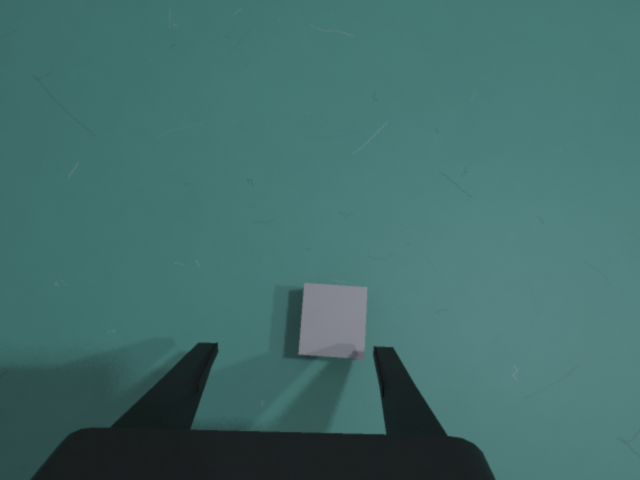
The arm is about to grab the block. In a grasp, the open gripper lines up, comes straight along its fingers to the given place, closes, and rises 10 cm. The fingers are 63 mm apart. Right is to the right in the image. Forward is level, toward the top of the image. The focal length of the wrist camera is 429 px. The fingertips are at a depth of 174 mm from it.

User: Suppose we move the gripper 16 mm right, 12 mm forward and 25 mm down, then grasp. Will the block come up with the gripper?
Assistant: Yes
